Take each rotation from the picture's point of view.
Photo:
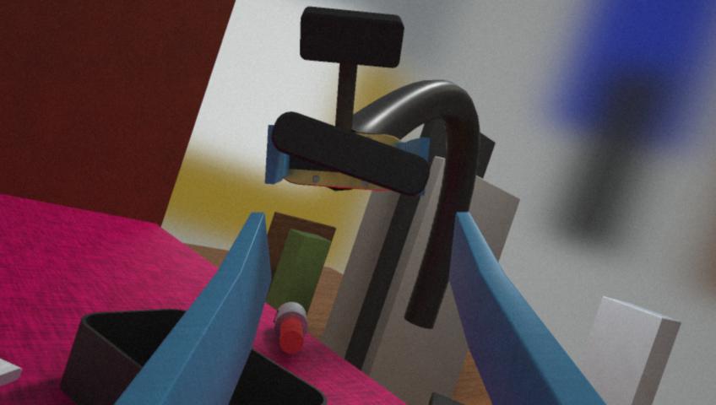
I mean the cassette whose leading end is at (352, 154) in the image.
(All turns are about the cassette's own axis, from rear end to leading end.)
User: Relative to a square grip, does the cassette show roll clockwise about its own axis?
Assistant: Yes
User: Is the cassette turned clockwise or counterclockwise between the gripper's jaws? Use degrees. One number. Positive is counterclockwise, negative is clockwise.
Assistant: -15
